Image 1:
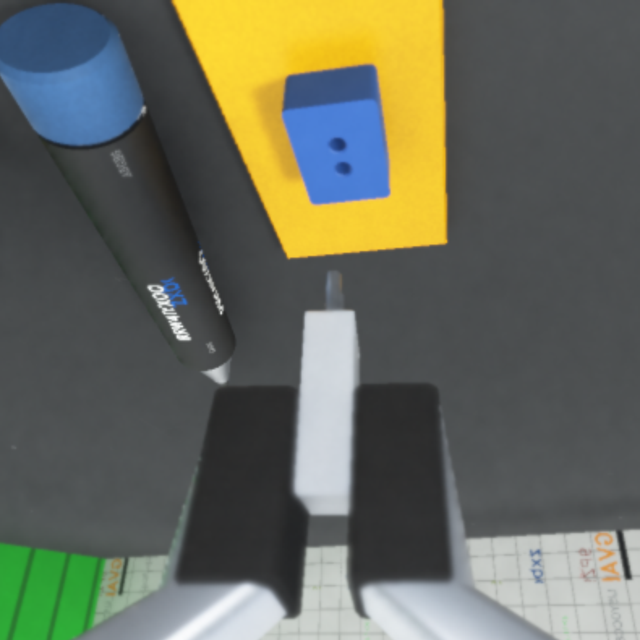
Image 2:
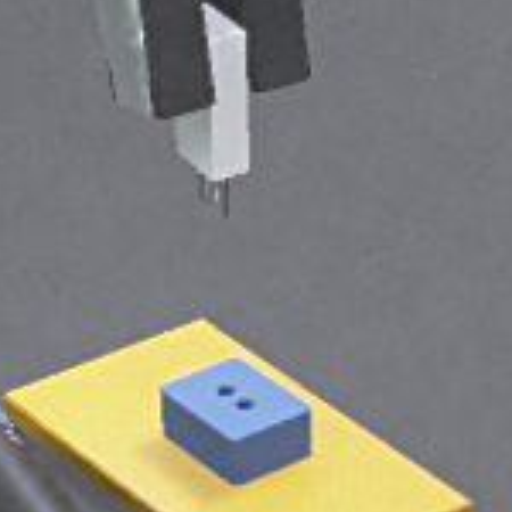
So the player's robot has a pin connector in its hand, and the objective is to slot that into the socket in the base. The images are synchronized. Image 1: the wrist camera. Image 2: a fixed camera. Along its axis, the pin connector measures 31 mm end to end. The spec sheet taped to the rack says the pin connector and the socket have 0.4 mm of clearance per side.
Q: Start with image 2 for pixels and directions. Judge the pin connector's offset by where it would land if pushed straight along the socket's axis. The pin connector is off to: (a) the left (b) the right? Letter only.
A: a
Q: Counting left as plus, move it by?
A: -2 mm
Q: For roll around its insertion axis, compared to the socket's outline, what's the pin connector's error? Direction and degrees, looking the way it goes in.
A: Clockwise 6°
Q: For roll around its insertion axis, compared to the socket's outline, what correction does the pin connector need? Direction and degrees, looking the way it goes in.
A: Counterclockwise 6°
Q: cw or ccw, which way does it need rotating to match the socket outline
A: ccw
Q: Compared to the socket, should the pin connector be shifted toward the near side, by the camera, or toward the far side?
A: Toward the near side, 5 mm.
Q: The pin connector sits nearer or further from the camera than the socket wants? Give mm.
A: Further, 5 mm.
